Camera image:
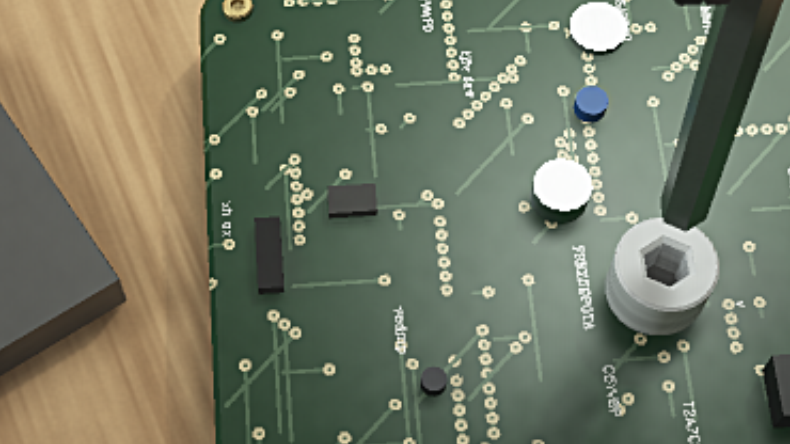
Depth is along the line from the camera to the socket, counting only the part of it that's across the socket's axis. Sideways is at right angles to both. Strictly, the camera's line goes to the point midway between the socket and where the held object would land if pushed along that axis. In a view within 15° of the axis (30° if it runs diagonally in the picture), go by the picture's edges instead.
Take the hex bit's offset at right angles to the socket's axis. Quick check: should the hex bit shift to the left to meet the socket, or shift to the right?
It should shift to the right.
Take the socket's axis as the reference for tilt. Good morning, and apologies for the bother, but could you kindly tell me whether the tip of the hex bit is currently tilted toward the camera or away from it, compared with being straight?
Away
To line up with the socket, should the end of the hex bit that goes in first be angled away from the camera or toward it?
toward
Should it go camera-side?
Yes.
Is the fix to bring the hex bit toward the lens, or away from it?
Toward the lens, 1.4 mm.
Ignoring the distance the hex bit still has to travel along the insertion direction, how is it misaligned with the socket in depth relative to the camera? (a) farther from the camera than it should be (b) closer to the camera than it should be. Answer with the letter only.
a
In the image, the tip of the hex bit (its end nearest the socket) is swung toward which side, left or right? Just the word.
right
